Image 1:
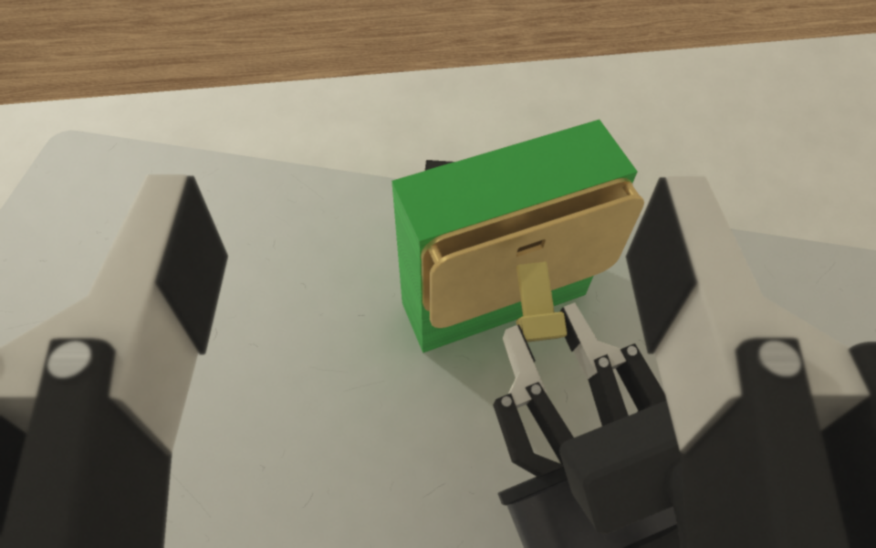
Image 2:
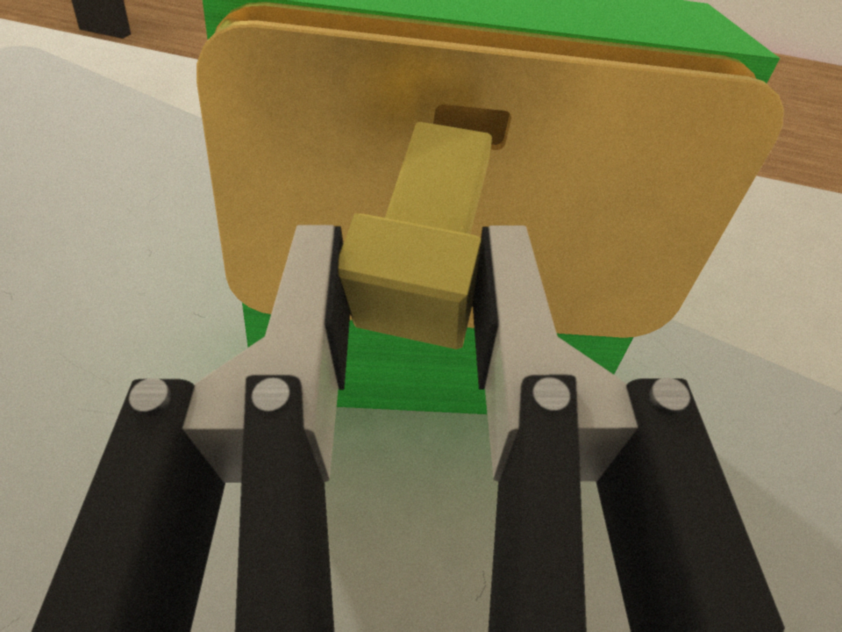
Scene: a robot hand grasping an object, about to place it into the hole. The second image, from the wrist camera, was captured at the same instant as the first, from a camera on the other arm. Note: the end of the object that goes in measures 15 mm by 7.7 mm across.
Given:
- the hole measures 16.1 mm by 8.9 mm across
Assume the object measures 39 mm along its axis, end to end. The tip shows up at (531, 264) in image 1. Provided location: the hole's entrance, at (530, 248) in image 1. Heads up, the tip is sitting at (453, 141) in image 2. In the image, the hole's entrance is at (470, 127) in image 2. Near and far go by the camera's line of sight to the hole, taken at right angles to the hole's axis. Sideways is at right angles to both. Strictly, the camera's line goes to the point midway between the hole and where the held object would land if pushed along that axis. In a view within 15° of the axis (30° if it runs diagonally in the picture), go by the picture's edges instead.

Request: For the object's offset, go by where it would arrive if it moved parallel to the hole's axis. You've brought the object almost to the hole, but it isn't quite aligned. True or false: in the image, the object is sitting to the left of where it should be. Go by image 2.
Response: True
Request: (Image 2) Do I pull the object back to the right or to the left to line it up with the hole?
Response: right
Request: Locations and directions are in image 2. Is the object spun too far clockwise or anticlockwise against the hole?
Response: anticlockwise
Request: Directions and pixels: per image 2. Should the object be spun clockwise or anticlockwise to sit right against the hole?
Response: clockwise
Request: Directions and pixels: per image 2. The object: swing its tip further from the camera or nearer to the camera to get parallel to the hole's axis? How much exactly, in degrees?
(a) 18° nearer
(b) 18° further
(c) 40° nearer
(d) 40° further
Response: b
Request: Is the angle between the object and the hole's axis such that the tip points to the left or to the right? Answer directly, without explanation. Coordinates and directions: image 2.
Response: right
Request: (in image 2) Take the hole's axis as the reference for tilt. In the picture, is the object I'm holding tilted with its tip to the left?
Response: No
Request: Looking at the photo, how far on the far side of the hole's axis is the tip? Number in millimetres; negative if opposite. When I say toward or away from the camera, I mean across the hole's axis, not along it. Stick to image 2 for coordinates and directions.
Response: -2.8
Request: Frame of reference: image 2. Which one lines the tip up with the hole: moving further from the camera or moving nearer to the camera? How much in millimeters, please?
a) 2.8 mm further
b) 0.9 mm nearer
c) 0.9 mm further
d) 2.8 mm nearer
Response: a
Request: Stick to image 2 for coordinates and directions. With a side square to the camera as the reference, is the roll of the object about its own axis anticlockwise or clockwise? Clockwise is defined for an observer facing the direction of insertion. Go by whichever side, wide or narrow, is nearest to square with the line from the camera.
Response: anticlockwise
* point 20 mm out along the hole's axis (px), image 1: (548, 278)
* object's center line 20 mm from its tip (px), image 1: (537, 302)
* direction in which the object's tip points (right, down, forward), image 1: [-0.12, -0.98, 0.15]
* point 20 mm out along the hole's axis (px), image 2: (480, 176)
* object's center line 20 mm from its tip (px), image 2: (429, 224)
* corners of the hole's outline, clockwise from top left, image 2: (435, 103), (513, 111), (503, 150), (430, 143)
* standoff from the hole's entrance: 10.0 mm
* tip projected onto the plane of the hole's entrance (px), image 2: (450, 119)
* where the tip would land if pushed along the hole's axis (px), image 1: (523, 249)
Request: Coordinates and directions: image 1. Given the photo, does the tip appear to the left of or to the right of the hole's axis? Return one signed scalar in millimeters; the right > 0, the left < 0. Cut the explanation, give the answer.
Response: -3.8
